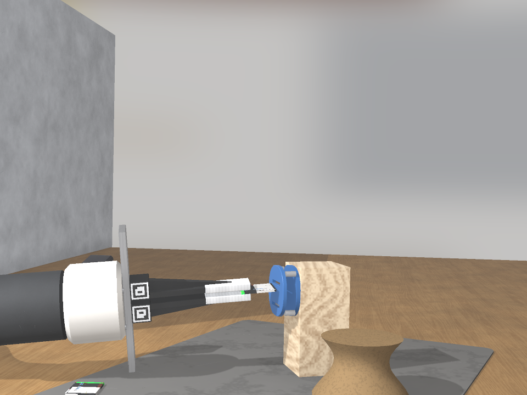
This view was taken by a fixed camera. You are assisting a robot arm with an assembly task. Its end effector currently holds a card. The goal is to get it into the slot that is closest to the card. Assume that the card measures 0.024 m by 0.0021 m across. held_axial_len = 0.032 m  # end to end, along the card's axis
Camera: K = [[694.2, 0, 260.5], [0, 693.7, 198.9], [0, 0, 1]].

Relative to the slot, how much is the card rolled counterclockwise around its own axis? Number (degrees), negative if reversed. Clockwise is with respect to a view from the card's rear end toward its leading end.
-5
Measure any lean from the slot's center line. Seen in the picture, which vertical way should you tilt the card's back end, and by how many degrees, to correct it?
Up, 4°
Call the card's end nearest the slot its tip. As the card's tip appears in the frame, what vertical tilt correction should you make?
Tip tilted down
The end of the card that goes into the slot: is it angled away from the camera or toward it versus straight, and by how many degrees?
Toward the camera, 6°
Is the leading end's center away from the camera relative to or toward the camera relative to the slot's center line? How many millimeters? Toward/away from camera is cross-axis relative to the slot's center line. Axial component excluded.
Can't tell exactly from this view: somewhere between 6.0 mm toward and 8.0 mm away. A closer look or another angle would help.
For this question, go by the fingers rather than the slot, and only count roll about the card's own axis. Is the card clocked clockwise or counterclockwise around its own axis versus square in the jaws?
Counterclockwise
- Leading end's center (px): [274, 287]
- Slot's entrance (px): [275, 282]
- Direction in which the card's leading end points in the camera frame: [0.98, -0.06, 0.16]
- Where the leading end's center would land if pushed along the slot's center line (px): [275, 287]
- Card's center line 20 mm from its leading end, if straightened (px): [252, 287]
